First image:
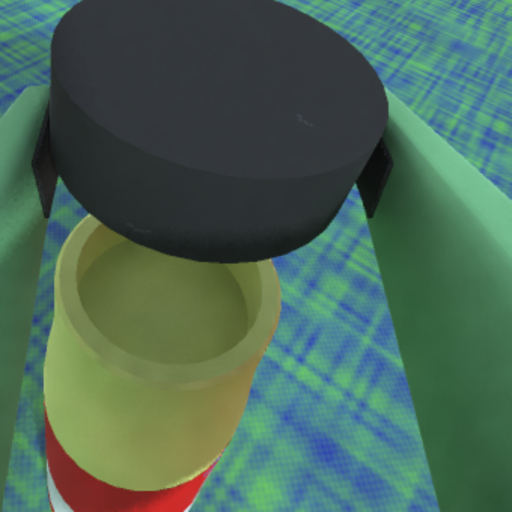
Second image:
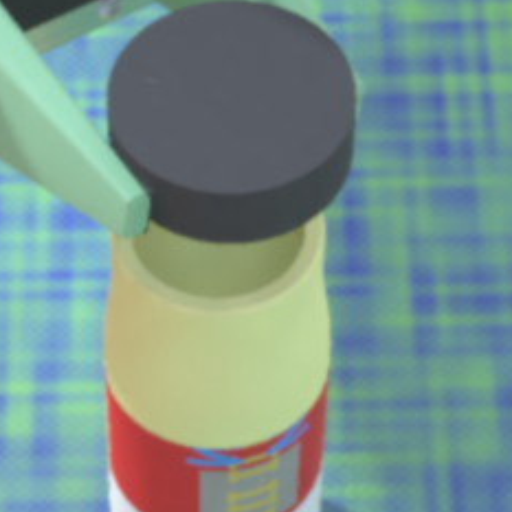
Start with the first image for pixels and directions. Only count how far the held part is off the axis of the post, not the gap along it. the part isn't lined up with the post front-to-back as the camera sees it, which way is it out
back, away from the camera

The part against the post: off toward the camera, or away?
away
